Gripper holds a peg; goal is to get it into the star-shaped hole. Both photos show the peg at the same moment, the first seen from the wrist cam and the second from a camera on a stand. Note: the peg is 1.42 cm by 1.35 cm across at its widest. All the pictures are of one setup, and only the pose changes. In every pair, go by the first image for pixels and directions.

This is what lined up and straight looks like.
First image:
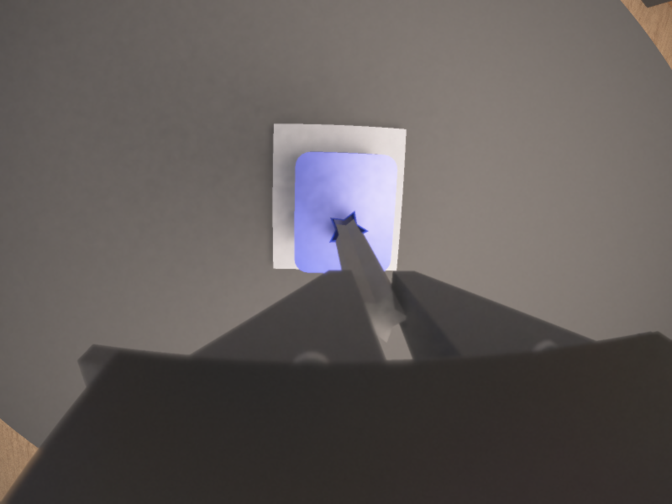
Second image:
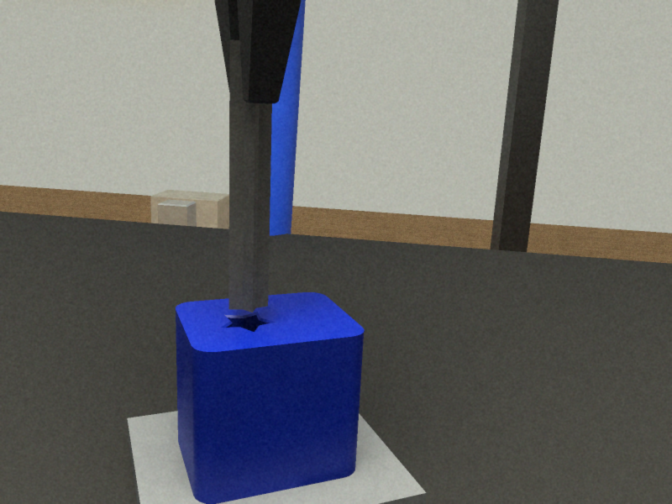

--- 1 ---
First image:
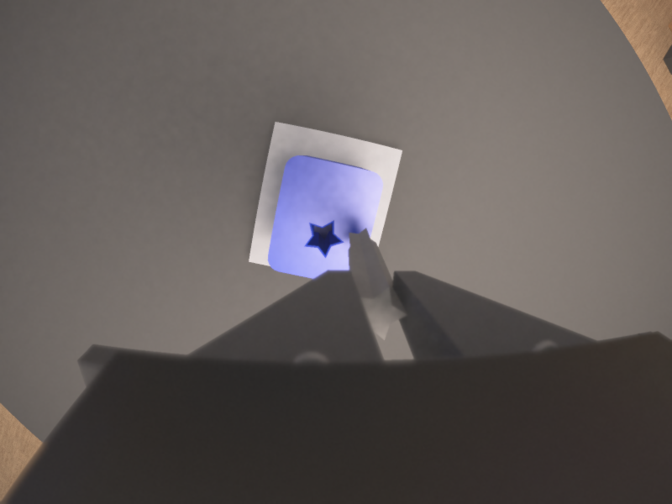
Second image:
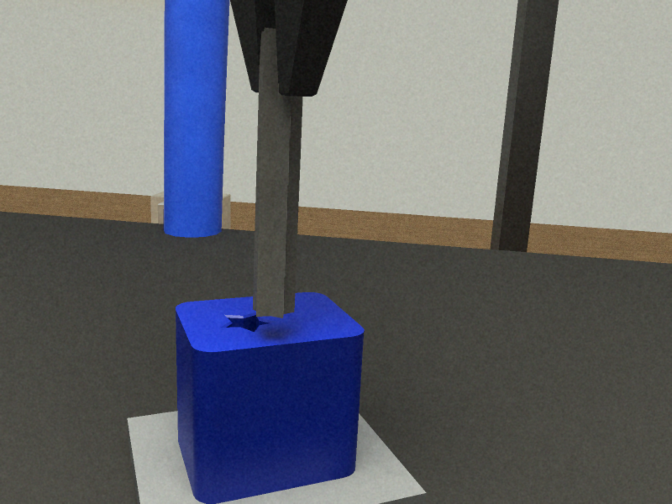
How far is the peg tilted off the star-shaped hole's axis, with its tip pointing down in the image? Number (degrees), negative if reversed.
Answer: +3

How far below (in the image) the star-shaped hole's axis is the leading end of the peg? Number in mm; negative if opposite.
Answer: -0.2
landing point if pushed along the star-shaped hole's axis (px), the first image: (358, 237)
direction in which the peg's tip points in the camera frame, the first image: [0.02, -0.22, 0.97]

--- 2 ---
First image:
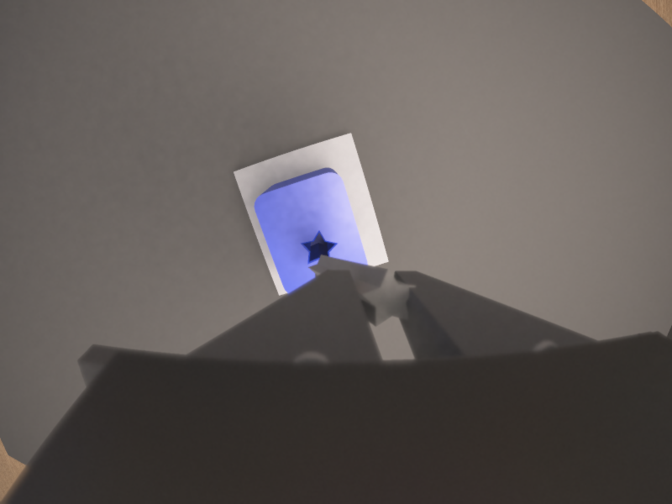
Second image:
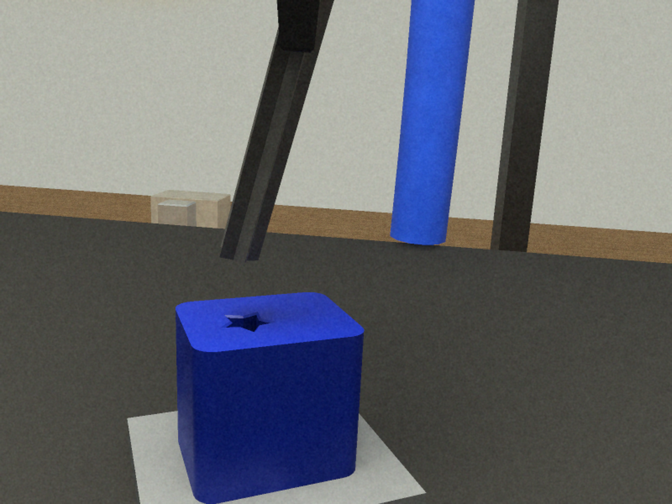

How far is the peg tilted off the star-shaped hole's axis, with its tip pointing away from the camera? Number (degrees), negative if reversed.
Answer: +14

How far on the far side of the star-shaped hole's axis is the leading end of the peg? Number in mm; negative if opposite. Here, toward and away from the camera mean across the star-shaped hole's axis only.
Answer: +3.6
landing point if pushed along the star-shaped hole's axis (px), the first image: (321, 255)
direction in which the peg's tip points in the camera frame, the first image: [-0.22, -0.03, 0.98]
